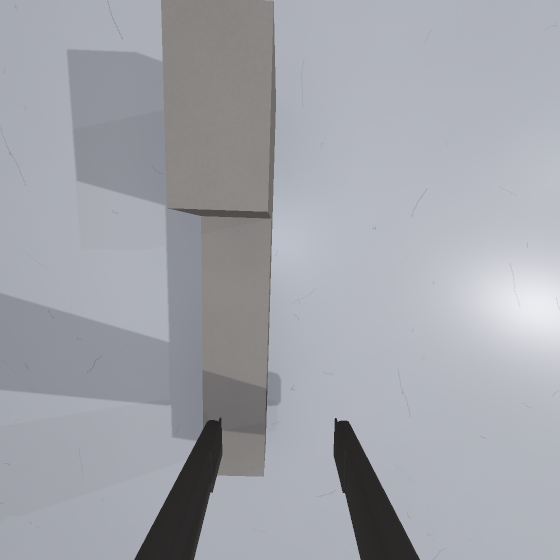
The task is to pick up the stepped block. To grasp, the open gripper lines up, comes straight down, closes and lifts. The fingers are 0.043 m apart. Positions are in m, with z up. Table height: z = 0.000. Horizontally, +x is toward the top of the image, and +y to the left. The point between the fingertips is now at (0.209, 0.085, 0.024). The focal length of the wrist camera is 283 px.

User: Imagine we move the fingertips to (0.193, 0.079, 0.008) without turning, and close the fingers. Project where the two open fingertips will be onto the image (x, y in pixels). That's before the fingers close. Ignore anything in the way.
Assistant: (243, 443) and (339, 443)

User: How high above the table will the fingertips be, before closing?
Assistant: 0.008 m

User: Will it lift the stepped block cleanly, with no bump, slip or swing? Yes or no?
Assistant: No
